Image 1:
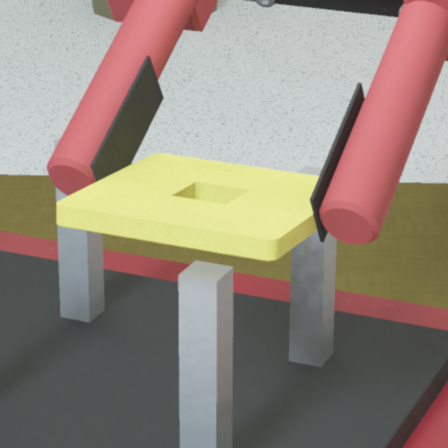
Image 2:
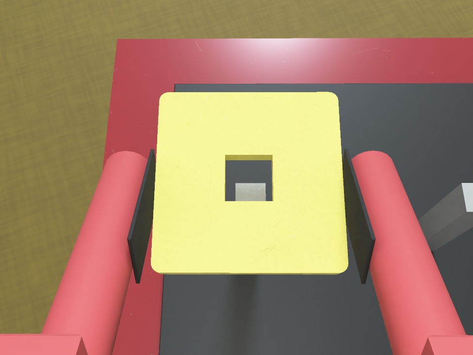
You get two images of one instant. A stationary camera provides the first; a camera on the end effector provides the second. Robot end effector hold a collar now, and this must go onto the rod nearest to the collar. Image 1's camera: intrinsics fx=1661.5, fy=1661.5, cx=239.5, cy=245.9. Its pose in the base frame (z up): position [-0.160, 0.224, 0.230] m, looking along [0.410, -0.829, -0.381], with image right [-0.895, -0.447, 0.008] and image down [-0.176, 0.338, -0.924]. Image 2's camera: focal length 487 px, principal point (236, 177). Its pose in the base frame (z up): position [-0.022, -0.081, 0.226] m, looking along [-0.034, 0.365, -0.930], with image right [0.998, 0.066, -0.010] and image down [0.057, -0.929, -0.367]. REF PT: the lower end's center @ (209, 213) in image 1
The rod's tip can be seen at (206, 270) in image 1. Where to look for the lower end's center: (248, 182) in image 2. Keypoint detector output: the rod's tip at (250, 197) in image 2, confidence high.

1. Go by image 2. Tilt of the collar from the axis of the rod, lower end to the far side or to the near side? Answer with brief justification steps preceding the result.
Lower end at (248, 182)
10 mm back along its center line: (249, 170)
If it were straight, that would be at (249, 166)
The difference has a component of 3.6 px to the near side
At about 4.14 px/mm, that's 3.6 / 4.14 = 0.9 mm
Its rear end leans asin(0.9 / 10) = 5° that way, so its lower end points to the far side
So: far side
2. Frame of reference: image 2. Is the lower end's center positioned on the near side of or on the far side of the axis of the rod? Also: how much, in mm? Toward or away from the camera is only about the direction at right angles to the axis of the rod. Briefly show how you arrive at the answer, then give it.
Image 2: lower end at (248, 182), rod at (250, 197)
Image 1: lower end at (209, 213), rod at (206, 270)
Let g be the gap along the axis, d the offset away from image 2's camera, and s the offset to the right in image 2
s ≈ -0.6 mm
In image 2 it looks 3.6 mm out along the axis: 0.33 g + 0.94 d + 0.01 s = 3.6
In image 1 it looks 11.0 mm out along the axis: 0.92 g - 0.35 d + 0.18 s = 11.0
Solving: g = 11.9 mm, d = -0.4 mm
So: 0.4 mm to the near side
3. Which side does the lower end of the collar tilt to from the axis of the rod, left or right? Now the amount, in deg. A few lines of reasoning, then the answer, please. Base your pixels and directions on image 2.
Lower end at (248, 182)
10 mm back along its center line: (249, 170)
If it were straight, that would be at (249, 166)
The difference has a component of 0.3 px right
At about 4.48 px/mm, that's 0.3 / 4.48 = 0.1 mm
Its rear end leans asin(0.1 / 10) = 1° that way, so its lower end points left
So: 1° left
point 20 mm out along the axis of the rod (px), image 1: (206, 173)
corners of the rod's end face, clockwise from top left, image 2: (235, 183), (265, 183), (266, 211), (235, 211)
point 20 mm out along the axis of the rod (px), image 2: (252, 168)
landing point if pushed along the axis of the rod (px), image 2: (248, 198)
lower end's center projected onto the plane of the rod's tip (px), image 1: (209, 270)
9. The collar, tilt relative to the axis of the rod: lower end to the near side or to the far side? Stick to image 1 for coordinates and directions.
near side
